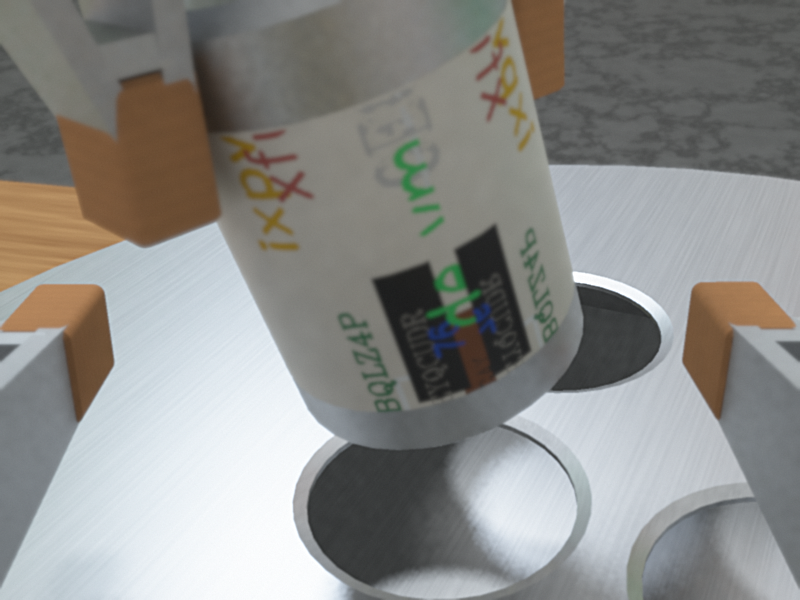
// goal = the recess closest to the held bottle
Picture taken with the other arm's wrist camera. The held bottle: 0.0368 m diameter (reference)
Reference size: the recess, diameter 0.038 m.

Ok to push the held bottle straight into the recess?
Not yet. Tilt the held bottle's top 13.5° right and 6.2° to the far side, pivoting on its lower end. Move the held bottle 0.9 mm left and 0.6 mm to the far side. Then slide it straight in.

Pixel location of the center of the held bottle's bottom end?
(441, 353)

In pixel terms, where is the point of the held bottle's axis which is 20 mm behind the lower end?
(396, 224)

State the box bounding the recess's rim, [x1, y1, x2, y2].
[306, 409, 576, 593]

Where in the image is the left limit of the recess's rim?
(306, 494)

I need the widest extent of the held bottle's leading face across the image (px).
257

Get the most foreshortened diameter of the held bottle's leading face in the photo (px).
160

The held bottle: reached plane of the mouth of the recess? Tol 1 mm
No

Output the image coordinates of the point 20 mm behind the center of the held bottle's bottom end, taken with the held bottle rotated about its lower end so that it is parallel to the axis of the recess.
(436, 210)

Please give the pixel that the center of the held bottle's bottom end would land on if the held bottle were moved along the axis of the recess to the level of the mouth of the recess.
(447, 493)

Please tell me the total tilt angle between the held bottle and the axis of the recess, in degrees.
14.8
